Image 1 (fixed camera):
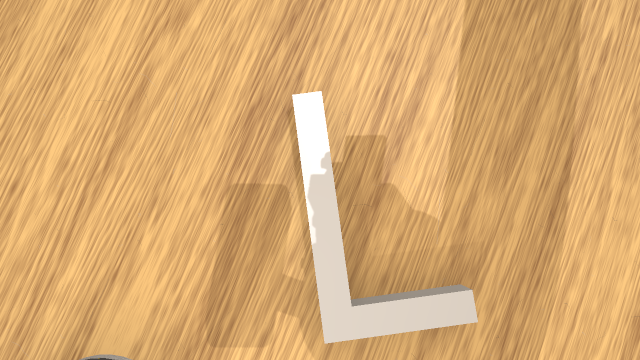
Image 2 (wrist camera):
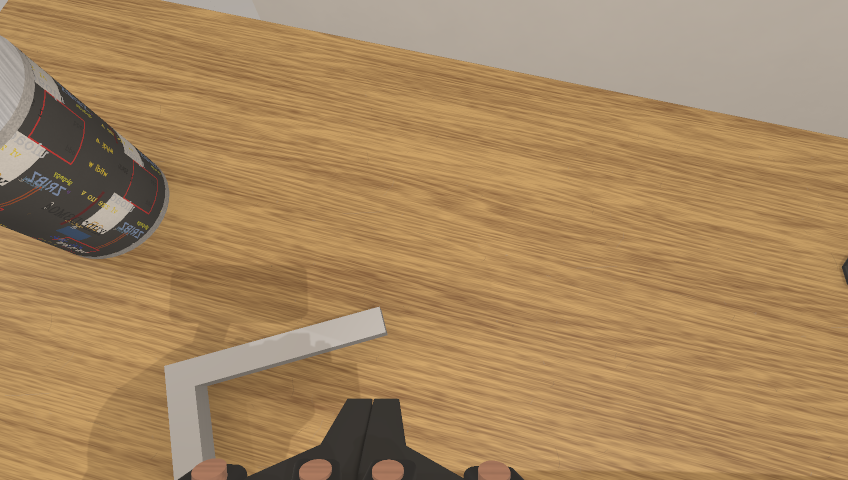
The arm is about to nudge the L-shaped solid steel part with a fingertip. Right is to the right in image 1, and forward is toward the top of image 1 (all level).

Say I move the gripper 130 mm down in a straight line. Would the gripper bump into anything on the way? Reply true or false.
false
